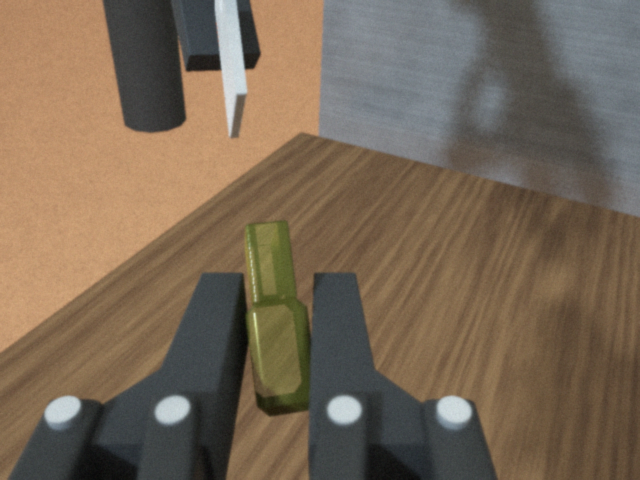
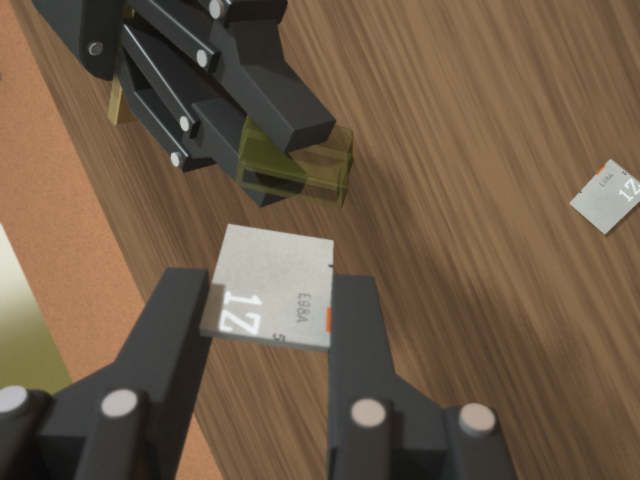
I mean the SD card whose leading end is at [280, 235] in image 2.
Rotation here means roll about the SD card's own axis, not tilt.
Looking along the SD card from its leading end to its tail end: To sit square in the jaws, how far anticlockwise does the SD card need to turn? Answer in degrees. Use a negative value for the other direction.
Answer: -8
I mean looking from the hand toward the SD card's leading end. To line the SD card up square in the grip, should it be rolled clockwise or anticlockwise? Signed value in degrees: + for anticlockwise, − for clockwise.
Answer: 8
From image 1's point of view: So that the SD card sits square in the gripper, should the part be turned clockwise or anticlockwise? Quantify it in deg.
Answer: 8° clockwise
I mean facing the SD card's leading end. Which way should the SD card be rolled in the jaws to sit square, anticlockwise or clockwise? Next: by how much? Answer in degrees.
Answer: 8° clockwise
